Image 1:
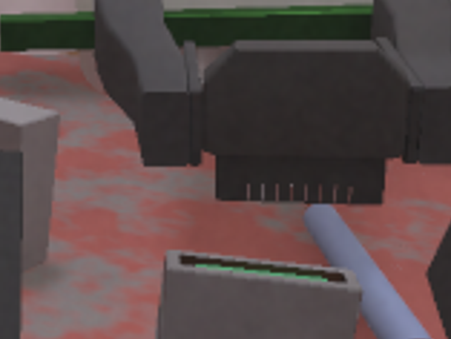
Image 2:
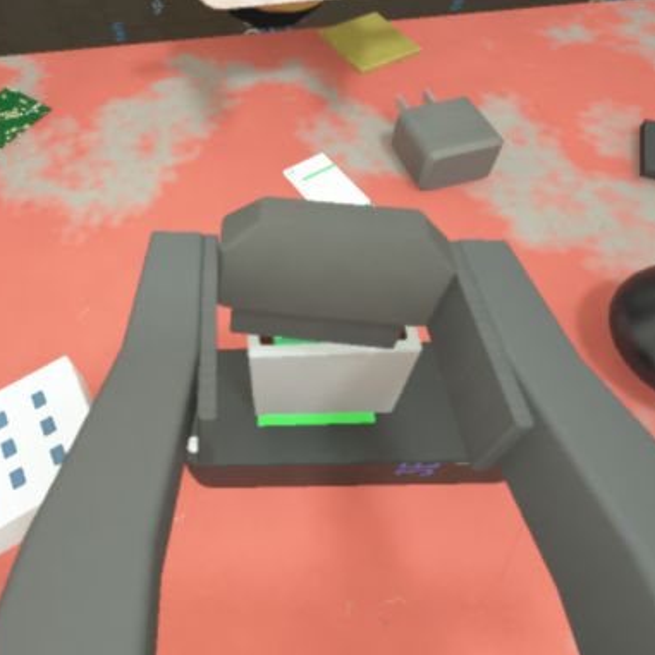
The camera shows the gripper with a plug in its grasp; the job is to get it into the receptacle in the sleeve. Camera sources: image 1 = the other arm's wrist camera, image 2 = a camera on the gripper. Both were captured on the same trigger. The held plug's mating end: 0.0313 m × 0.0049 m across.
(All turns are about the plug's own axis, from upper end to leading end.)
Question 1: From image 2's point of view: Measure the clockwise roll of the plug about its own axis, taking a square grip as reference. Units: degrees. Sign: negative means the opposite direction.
5
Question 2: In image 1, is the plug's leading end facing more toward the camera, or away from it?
away
